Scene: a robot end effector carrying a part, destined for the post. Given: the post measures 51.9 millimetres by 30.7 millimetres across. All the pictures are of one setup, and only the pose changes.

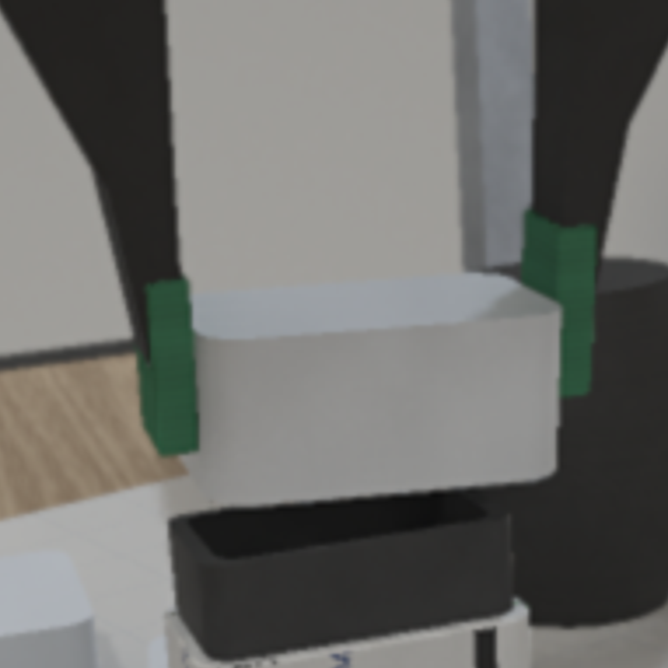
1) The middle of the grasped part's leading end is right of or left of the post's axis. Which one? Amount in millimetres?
5.2 mm right
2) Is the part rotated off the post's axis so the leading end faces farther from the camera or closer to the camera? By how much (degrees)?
2 degrees farther
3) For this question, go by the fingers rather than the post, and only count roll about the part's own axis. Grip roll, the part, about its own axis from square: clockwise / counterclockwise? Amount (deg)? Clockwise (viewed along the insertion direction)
3 degrees clockwise
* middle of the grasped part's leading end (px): (362, 461)
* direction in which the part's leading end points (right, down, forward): [0.04, 0.94, 0.35]

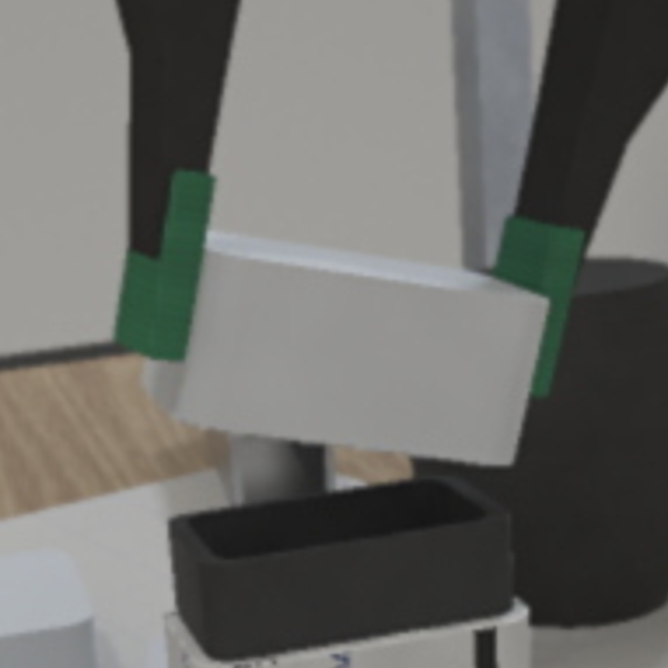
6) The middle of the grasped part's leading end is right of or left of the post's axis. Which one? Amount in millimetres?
0.7 mm left
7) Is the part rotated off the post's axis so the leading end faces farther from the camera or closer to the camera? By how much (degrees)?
4 degrees closer
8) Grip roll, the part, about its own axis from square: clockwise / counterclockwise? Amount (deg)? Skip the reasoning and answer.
12 degrees clockwise
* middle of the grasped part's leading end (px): (323, 422)
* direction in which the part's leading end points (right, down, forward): [-0.17, 0.95, 0.27]

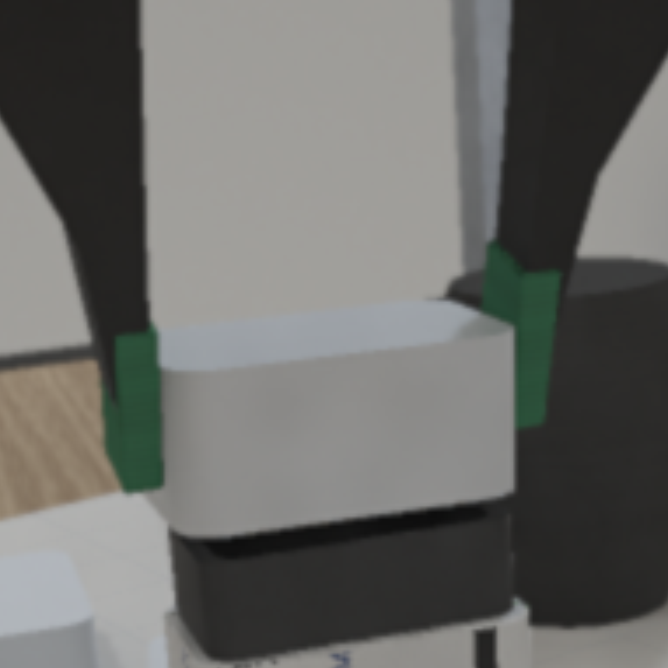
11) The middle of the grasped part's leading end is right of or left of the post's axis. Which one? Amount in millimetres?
1.5 mm left
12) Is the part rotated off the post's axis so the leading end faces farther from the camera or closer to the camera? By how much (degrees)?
0 degrees
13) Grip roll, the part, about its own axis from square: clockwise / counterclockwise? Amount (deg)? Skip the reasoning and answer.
0 degrees
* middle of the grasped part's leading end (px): (323, 489)
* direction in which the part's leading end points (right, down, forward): [0.07, 0.94, 0.32]

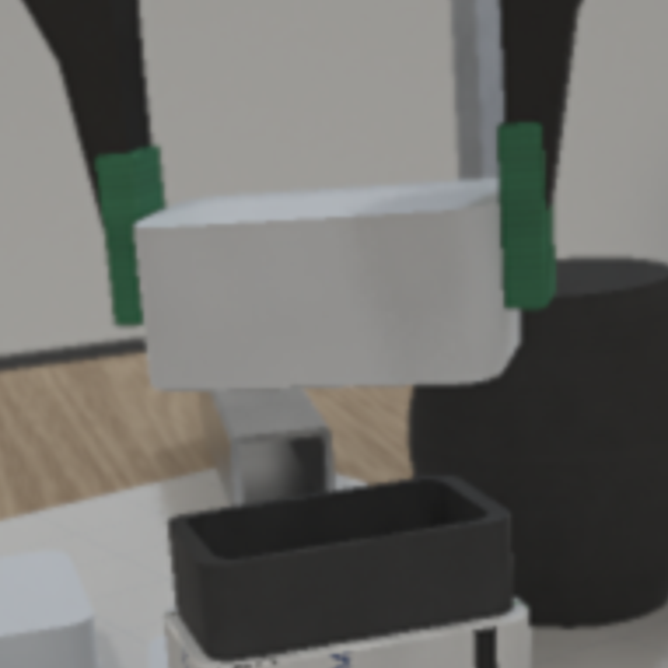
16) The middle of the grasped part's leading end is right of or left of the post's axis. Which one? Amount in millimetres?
2.2 mm right
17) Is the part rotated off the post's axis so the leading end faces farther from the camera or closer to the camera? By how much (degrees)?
0 degrees
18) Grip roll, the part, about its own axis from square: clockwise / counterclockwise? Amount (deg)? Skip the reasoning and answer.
0 degrees
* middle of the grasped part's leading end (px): (336, 362)
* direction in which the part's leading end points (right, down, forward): [0.10, 0.94, 0.31]

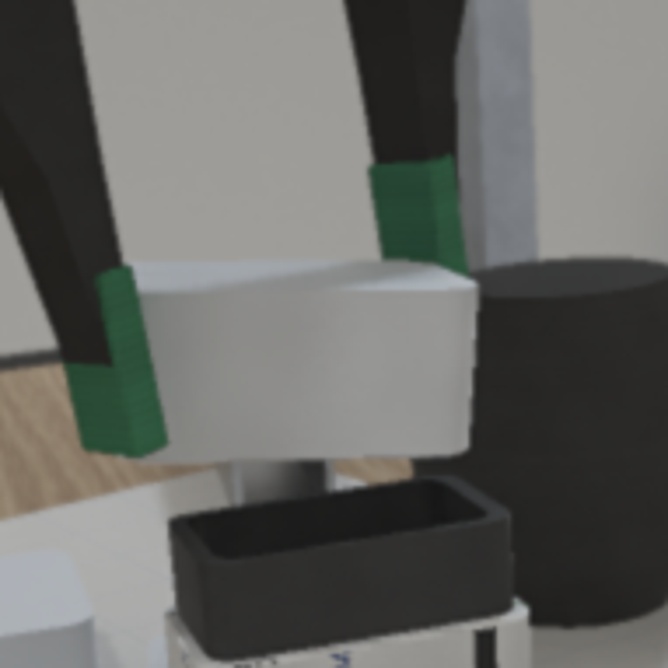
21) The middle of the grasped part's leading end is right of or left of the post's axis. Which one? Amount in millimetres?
8.2 mm left
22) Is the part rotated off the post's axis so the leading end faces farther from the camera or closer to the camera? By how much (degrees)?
2 degrees closer
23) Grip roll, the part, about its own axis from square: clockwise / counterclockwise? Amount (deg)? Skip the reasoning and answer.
32 degrees clockwise
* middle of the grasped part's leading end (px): (278, 435)
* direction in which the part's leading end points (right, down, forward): [-0.01, 0.96, 0.30]

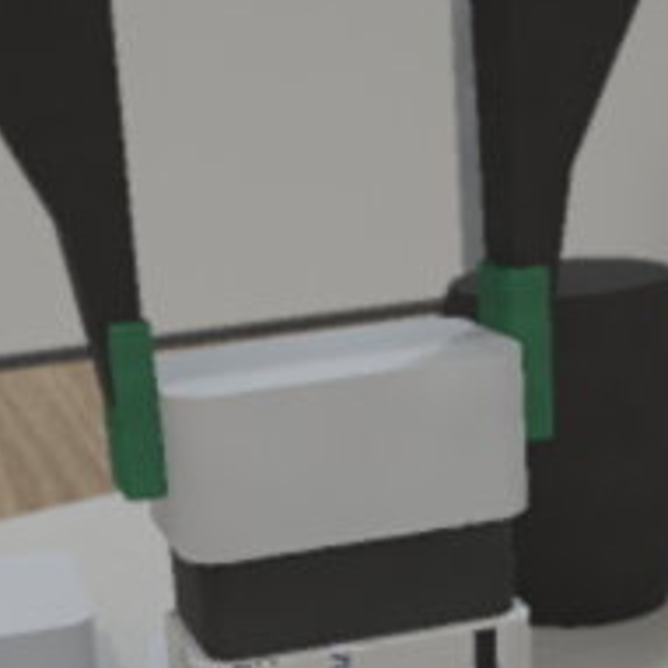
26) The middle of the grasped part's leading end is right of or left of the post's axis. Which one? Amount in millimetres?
0.0 mm
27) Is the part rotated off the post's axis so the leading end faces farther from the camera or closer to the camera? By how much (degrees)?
0 degrees
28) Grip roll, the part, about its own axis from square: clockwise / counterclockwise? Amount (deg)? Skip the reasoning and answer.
0 degrees
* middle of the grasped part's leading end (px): (333, 511)
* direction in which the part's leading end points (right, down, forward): [0.10, 0.94, 0.31]

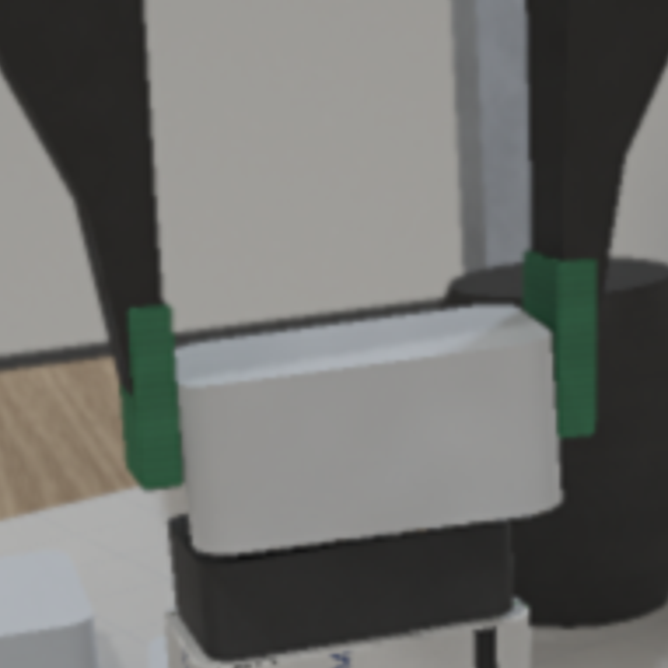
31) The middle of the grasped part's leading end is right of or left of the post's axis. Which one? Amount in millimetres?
5.4 mm right
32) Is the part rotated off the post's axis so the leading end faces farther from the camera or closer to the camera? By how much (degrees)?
1 degree closer
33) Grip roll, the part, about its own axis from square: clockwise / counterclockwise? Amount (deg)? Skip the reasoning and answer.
11 degrees clockwise
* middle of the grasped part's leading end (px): (367, 504)
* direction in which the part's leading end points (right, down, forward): [0.13, 0.95, 0.30]

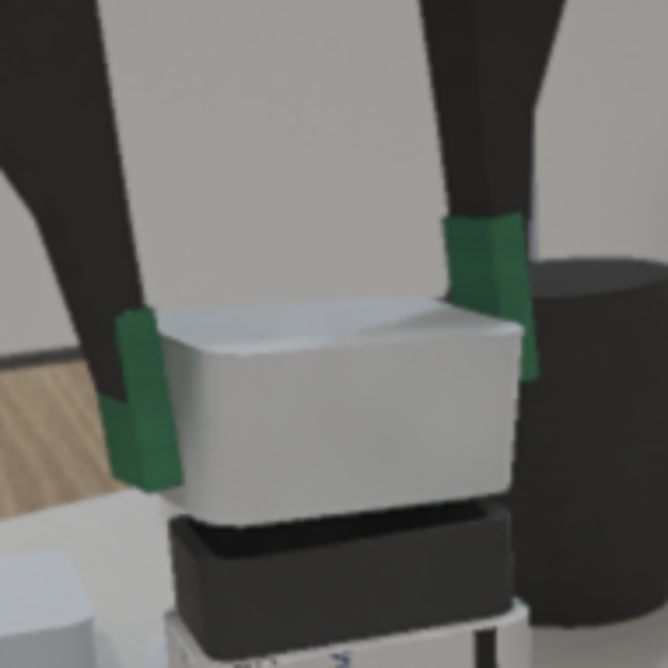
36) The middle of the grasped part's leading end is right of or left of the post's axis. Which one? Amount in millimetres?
2.0 mm left
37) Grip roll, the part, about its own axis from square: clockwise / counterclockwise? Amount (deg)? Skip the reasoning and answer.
0 degrees
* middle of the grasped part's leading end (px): (318, 480)
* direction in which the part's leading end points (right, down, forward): [-0.02, 0.95, 0.32]
